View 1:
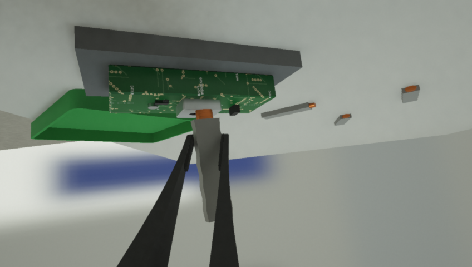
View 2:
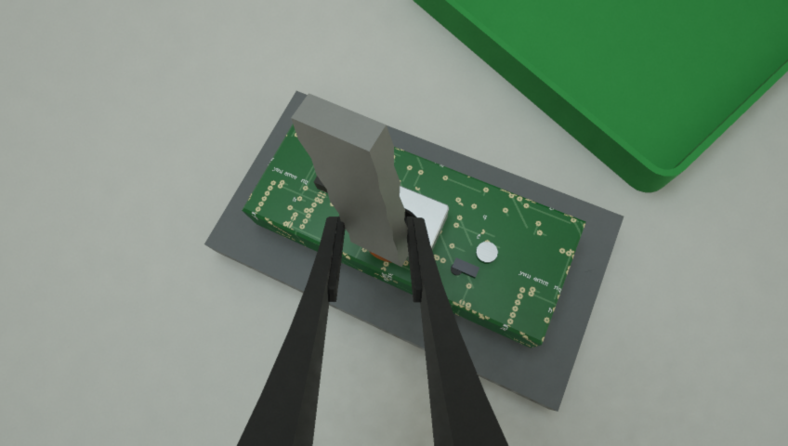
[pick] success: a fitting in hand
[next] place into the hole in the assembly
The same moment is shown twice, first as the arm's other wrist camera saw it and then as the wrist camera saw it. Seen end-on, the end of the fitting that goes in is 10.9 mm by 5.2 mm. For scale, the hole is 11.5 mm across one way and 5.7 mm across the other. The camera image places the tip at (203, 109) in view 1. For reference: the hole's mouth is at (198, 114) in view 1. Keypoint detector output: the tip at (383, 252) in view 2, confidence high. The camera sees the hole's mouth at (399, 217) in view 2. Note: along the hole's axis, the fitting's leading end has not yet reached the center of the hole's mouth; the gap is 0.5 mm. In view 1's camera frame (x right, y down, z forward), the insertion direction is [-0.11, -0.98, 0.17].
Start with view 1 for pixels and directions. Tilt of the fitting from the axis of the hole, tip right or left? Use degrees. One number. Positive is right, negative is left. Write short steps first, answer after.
Tip at (203, 109)
50 mm back along its center line: (215, 192)
If it were straight, that would be at (211, 193)
The difference has a component of 4.0 px right
At about 1.72 px/mm, that's 4.0 / 1.72 = 2.3 mm
Its rear end leans asin(2.3 / 50) = 3° that way, so its tip points left
=> -3
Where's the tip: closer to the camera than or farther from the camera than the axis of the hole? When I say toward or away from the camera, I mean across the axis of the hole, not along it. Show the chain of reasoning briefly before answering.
View 1: tip at (203, 109), hole at (198, 114)
View 2: tip at (383, 252), hole at (399, 217)
Let g be the gap along the axis, d the offset away from view 1's camera, and s the offset to the right in view 1
s ≈ 3.3 mm
In view 1 it looks -2.3 mm out along the axis: 0.97 g + 0.25 d = -2.3
In view 2 it looks -9.4 mm out along the axis: 0.33 g + 0.92 d + 0.23 s = -9.4
Solving: g = 0.5 mm, d = -11.2 mm
=> closer
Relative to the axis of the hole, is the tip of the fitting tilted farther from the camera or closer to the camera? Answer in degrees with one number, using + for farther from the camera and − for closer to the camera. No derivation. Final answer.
-4
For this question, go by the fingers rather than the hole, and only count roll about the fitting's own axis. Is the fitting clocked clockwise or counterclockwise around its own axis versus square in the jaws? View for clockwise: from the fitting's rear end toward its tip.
clockwise
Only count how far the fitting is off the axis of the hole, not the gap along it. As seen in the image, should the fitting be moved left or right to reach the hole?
Left
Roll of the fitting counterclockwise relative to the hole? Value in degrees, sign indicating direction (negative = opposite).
-3
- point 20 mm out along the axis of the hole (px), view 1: (201, 144)
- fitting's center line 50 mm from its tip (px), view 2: (354, 168)
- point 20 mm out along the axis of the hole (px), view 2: (395, 192)
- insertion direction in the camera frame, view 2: [0.06, 0.31, 0.95]
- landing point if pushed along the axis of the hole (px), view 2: (383, 252)
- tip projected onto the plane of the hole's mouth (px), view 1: (203, 109)
